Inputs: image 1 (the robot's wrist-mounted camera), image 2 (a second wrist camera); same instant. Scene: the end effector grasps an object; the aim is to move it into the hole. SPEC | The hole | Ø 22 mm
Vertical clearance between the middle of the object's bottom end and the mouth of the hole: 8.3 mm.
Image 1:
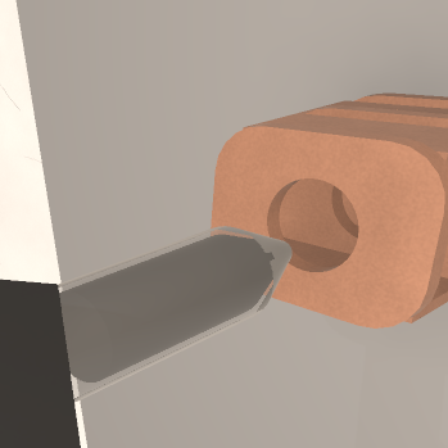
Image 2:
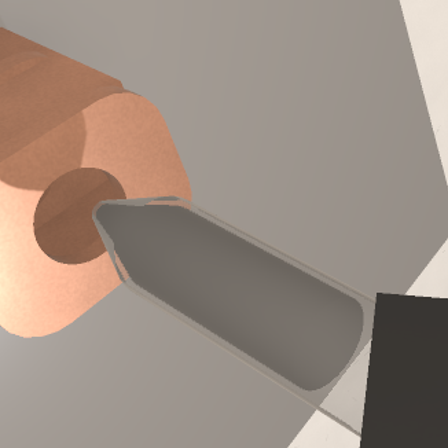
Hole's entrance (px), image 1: [310, 226]
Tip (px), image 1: [281, 251]
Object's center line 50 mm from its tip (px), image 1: [125, 317]
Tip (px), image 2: [103, 212]
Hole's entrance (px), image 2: [82, 217]
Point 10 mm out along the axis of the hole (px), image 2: [111, 234]
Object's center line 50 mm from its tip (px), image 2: [276, 313]
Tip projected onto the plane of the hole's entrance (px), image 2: [78, 198]
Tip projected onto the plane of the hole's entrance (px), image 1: [302, 242]
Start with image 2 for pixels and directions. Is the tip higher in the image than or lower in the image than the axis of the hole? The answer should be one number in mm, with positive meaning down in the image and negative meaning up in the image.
-3.0
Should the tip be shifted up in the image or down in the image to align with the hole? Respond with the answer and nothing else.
Down
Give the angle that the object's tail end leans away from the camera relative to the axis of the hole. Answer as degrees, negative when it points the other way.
0
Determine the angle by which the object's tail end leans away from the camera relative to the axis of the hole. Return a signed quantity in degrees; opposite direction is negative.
0
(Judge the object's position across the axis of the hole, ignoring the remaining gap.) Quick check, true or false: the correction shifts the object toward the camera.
False
